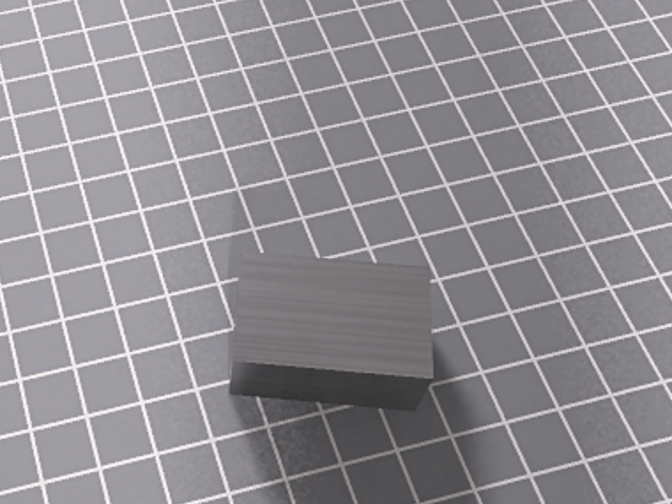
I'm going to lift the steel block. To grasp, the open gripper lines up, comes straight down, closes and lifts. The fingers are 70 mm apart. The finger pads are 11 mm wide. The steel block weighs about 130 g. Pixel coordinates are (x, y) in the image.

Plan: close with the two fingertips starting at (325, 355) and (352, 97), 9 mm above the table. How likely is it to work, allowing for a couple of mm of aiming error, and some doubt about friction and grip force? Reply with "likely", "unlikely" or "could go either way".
unlikely
